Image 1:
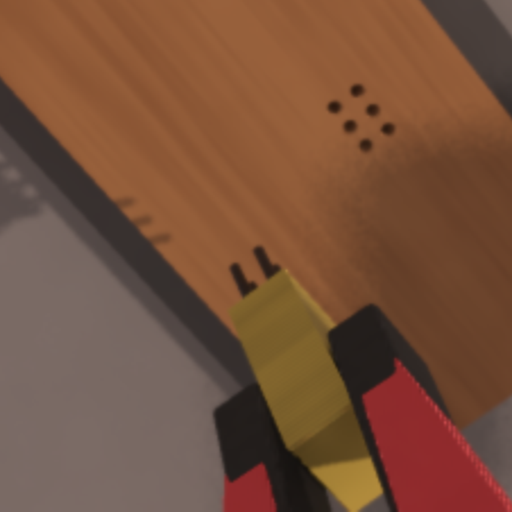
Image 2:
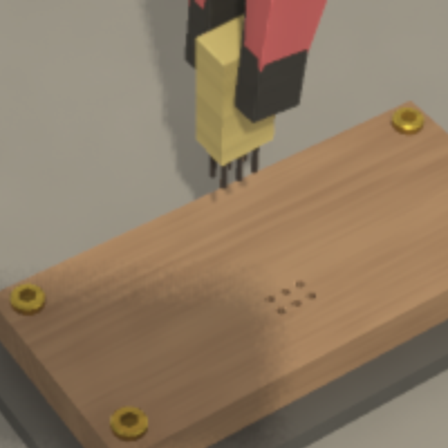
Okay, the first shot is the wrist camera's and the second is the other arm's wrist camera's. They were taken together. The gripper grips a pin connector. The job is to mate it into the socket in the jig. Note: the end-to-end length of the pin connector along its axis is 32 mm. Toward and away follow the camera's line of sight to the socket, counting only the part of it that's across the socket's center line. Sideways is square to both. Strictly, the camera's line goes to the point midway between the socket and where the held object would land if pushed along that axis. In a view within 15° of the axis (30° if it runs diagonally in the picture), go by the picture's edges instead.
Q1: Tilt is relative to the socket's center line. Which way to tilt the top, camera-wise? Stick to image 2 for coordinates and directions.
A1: Away from the camera.
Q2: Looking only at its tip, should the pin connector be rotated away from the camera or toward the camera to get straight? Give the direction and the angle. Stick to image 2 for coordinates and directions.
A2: Toward the camera, 4°
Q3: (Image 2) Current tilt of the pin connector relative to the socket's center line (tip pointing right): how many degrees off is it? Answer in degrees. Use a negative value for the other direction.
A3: 2
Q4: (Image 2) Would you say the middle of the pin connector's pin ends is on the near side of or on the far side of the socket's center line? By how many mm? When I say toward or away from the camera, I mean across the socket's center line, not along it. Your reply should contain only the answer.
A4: far side, 15 mm
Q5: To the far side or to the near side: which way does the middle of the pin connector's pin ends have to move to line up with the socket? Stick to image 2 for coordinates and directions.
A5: near side
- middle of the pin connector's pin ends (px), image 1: (263, 277)
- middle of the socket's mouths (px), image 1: (361, 118)
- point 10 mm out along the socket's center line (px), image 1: (384, 154)
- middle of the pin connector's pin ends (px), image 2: (233, 173)
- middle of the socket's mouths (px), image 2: (290, 296)
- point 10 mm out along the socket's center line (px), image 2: (296, 259)
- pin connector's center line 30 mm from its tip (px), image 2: (237, 44)
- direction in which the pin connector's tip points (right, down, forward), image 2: [0.03, 0.48, 0.88]
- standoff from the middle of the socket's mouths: 16 mm
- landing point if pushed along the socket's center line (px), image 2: (228, 233)
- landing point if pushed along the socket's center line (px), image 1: (238, 212)
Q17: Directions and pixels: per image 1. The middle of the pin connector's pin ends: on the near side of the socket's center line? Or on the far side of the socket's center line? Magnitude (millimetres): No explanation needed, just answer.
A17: far side, 5 mm
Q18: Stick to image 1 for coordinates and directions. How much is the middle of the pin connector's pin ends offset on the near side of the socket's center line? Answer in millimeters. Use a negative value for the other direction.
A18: -5
